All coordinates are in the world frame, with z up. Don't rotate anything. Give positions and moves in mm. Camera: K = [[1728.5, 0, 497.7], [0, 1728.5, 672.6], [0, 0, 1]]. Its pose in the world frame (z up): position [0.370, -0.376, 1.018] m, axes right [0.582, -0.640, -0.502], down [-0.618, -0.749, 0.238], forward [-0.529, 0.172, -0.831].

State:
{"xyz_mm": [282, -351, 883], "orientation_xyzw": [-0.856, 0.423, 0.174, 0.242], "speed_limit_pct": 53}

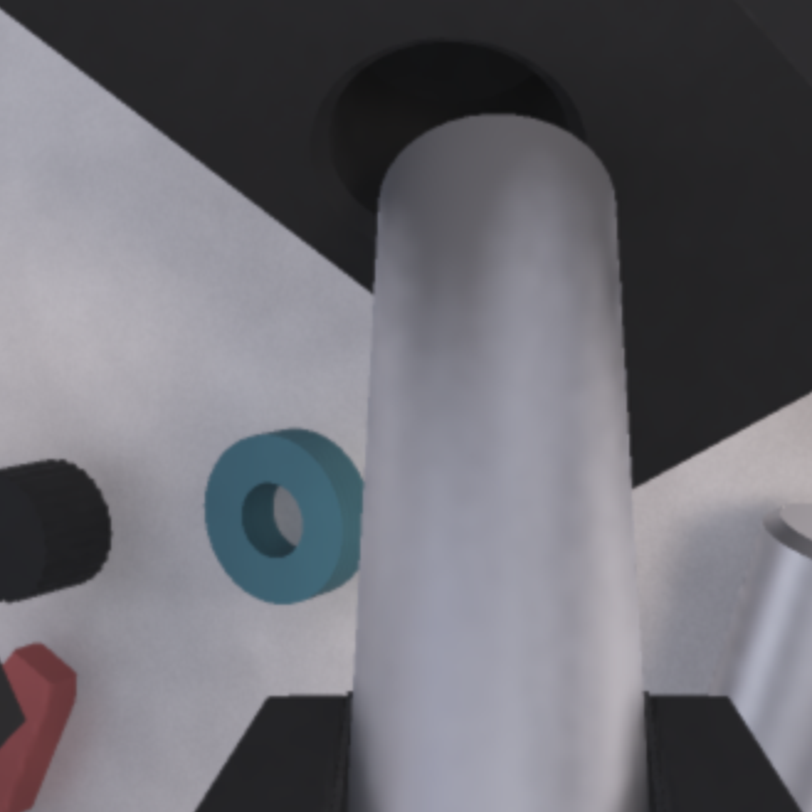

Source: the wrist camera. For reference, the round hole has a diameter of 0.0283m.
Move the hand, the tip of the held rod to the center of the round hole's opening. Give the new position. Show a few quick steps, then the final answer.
Now at [282, -351, 883]
Move by [-1, 9, -1]
x: 282 - 1 = 281
y: -351 + 9 = -342
z: 883 - 1 = 882
Answer: [281, -342, 882]
